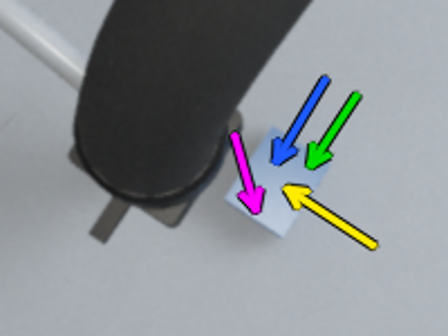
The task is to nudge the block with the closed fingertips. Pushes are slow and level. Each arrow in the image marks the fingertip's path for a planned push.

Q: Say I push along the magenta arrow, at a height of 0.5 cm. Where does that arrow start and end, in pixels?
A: From (234, 135) to (255, 209)

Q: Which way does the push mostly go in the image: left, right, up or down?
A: down

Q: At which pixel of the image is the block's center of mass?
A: (277, 182)

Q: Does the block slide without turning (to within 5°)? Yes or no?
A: No
